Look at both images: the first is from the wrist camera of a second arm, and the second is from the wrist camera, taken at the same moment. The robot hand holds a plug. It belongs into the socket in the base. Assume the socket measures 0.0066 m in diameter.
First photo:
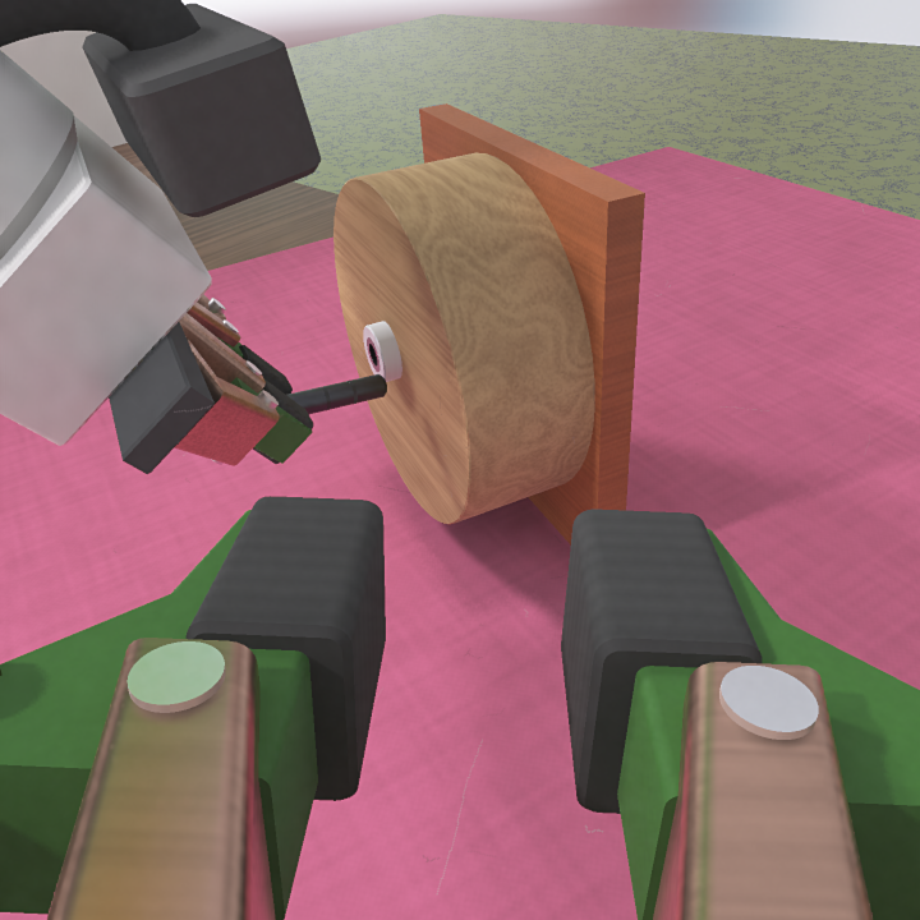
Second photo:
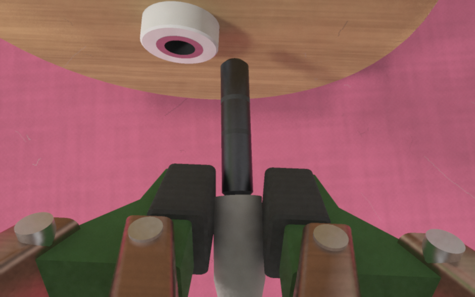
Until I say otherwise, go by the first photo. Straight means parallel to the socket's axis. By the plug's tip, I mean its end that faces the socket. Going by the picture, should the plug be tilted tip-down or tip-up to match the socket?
tip-up

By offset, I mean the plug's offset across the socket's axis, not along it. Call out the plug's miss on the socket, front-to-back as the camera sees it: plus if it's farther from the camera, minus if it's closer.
-9 mm

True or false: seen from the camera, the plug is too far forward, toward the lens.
True

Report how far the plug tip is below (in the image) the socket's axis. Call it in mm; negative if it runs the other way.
9

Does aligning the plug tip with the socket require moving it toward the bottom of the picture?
No

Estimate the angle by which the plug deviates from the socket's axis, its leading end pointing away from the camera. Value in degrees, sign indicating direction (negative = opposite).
6

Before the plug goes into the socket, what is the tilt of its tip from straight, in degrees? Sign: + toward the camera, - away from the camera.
-6°
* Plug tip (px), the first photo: (384,384)
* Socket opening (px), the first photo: (373,354)
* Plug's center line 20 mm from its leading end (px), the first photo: (313,400)
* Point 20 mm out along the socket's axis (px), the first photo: (304,374)
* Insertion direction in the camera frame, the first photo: [0.90, -0.30, 0.32]
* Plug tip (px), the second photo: (234,63)
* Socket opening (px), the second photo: (179,47)
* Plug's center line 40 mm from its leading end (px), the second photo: (238,249)
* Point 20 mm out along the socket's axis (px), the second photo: (173,138)
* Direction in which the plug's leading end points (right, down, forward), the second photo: [-0.02, -0.97, 0.25]
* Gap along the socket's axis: 2 mm
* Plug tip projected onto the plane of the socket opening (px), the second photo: (234,56)
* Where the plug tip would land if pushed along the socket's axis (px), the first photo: (389,383)

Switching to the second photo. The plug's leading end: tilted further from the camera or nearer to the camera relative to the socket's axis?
Further

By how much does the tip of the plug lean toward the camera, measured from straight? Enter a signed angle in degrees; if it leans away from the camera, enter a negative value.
-6°
